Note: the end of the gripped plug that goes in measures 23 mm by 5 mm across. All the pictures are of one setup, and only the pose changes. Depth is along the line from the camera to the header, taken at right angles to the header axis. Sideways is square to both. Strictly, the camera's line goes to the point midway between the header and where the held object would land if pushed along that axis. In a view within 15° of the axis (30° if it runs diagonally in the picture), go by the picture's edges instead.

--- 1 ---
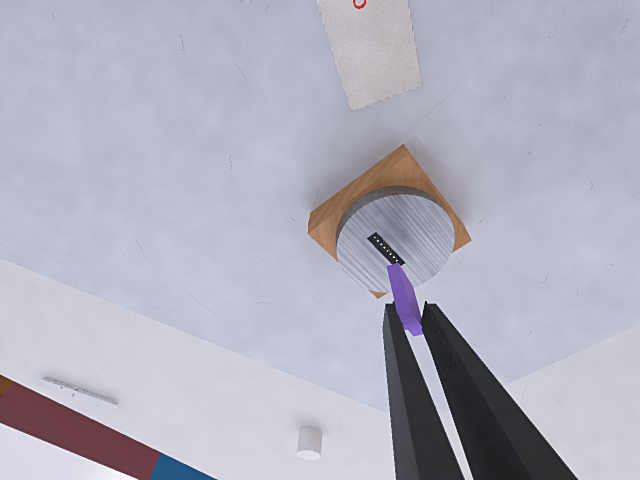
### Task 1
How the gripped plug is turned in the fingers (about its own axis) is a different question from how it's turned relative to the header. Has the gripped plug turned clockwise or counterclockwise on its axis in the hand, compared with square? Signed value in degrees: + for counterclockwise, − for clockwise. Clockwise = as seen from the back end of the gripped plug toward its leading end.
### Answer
28
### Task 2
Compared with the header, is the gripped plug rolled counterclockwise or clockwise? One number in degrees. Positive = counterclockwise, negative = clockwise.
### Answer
-13
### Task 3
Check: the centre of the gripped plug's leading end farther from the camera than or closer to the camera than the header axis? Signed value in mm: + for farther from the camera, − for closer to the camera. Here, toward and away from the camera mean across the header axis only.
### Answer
4.5
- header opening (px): (386, 251)
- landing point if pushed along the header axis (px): (393, 257)

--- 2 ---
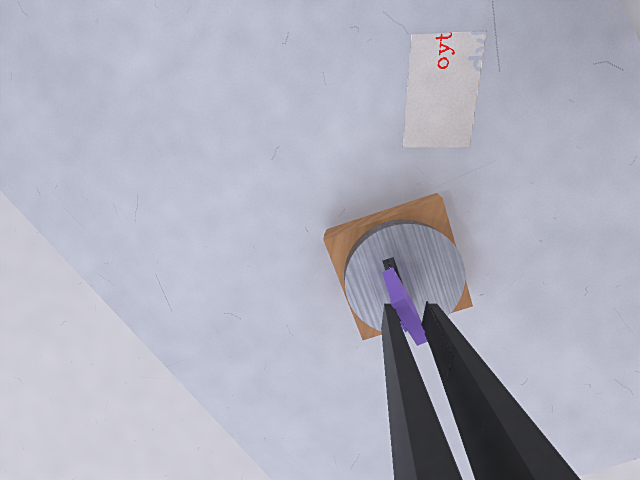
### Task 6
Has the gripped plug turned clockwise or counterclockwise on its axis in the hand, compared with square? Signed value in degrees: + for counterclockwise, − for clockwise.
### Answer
31
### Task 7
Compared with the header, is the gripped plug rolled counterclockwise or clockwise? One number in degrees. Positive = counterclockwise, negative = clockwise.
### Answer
10
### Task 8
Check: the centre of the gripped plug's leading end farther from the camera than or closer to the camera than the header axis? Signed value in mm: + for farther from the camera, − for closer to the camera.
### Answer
1.8
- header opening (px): (395, 281)
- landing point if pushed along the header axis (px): (396, 285)

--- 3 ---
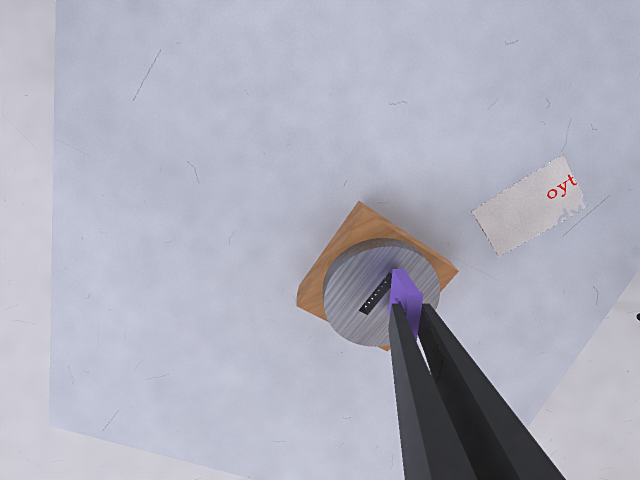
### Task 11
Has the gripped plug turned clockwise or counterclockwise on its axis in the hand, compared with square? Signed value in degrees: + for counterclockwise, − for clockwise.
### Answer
0
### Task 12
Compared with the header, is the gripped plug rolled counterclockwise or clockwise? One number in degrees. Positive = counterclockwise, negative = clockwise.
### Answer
33
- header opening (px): (377, 294)
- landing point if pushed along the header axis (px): (394, 288)

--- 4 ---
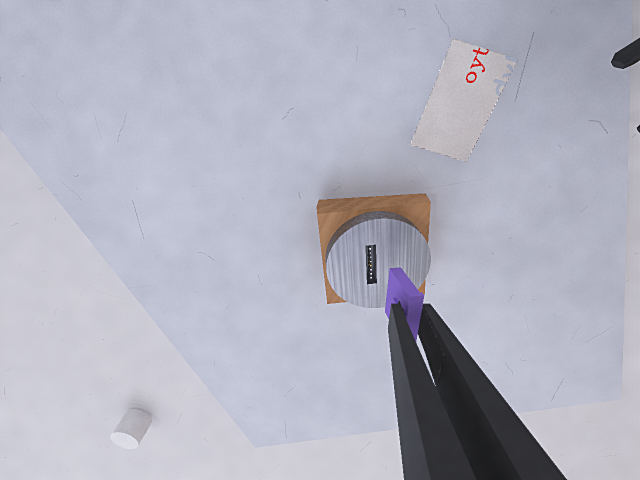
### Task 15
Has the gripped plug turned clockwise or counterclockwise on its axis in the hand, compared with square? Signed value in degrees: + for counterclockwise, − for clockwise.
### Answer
0
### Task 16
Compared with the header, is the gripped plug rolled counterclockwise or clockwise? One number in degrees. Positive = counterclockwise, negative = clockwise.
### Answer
-6
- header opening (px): (371, 265)
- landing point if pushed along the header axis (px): (381, 262)

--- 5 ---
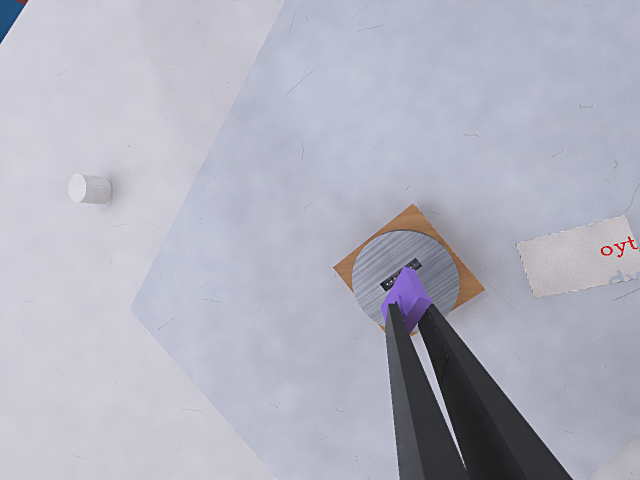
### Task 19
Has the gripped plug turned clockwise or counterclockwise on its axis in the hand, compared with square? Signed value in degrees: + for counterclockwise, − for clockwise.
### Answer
-20
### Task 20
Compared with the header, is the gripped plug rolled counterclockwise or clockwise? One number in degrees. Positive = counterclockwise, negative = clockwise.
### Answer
26
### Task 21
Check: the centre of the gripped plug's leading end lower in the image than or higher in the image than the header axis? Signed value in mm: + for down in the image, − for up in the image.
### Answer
0.0
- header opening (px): (400, 275)
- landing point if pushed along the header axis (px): (400, 275)

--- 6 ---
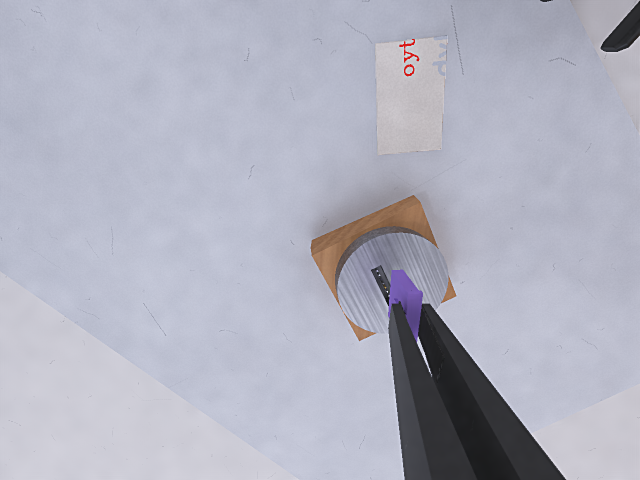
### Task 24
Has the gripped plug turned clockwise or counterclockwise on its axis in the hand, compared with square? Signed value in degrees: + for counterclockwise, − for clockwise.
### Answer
0
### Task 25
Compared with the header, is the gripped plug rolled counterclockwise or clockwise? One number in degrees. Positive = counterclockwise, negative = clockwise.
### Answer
-26
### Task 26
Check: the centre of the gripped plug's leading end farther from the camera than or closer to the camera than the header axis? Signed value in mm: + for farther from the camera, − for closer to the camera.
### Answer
-0.7
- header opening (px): (385, 287)
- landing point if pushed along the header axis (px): (389, 283)

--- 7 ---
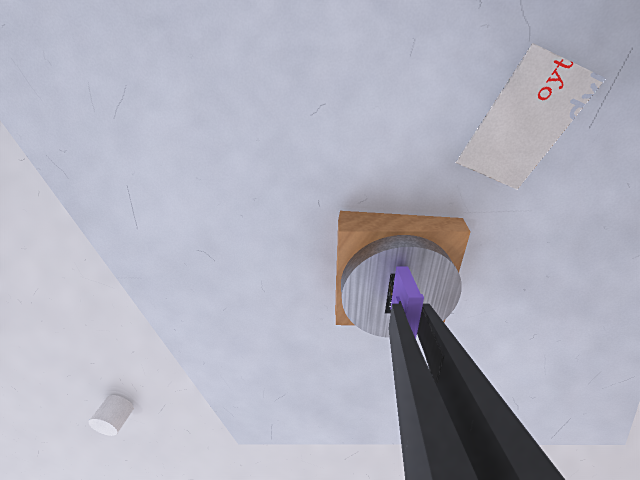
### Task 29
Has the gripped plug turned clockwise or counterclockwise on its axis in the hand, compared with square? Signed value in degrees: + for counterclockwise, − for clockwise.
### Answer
0
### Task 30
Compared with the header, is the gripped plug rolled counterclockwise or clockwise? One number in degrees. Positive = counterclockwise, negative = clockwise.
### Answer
0
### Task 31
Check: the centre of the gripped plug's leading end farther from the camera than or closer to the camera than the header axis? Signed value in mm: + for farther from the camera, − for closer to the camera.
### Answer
-3.4
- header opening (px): (393, 294)
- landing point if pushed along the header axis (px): (398, 286)

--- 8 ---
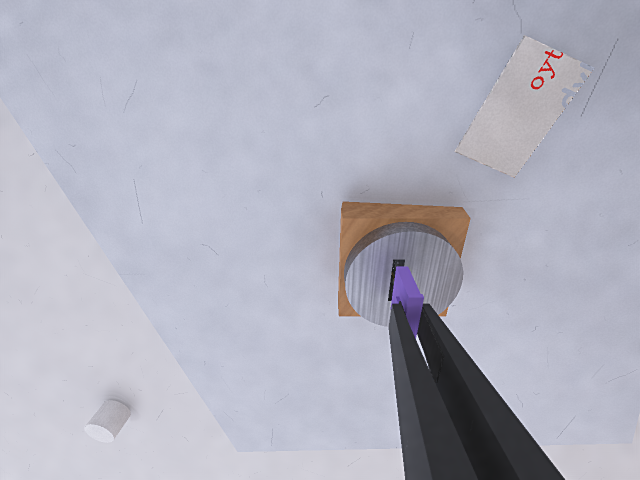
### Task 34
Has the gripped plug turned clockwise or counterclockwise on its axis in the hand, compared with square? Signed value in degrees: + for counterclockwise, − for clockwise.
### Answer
0
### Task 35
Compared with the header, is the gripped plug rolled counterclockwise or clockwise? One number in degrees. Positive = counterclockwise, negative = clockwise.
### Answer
0
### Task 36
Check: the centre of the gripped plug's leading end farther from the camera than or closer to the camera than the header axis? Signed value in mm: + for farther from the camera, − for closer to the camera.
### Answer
0.0
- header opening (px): (396, 281)
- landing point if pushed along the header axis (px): (396, 281)
